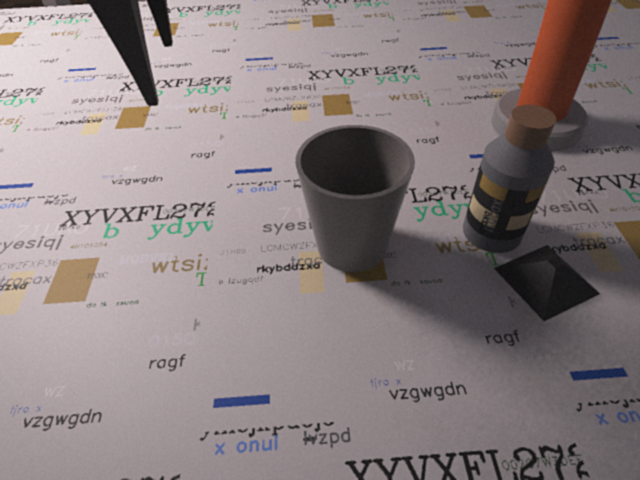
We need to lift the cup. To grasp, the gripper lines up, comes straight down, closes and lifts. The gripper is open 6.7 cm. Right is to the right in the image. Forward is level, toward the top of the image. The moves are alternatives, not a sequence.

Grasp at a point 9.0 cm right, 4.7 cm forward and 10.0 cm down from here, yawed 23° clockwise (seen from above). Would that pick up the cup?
No.

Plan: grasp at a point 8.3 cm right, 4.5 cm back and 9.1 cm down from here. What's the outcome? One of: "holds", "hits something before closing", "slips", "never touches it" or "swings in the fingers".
hits something before closing

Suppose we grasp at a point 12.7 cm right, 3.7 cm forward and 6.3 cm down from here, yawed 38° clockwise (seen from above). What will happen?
The fingers miss it, and close on air.
